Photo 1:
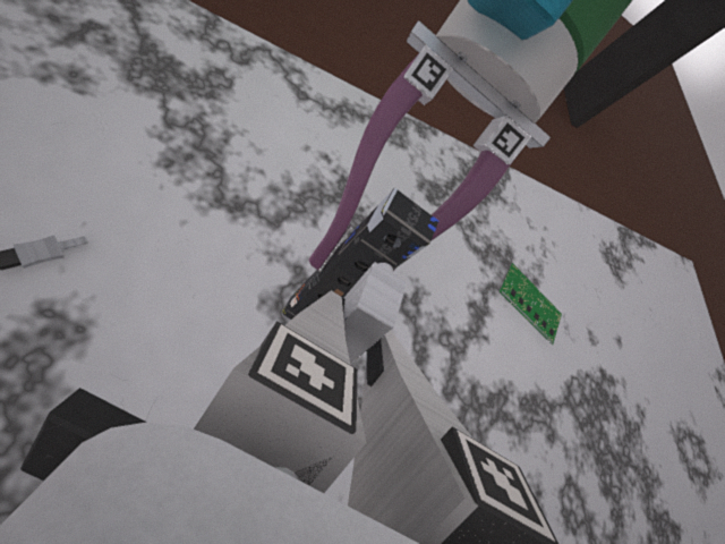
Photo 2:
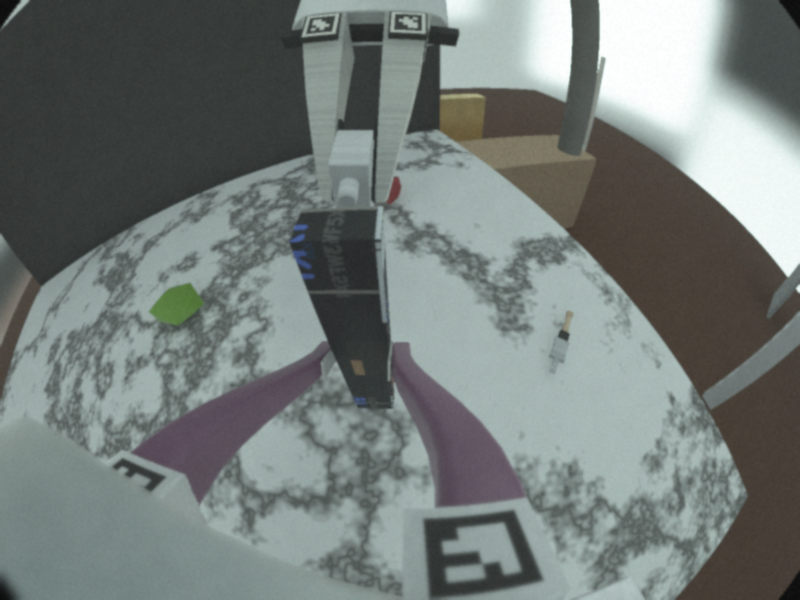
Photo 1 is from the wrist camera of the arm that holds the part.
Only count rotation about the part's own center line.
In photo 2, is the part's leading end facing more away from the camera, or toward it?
toward

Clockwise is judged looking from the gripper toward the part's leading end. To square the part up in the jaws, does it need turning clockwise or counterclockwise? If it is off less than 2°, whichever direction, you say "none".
none

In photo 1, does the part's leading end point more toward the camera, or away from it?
away
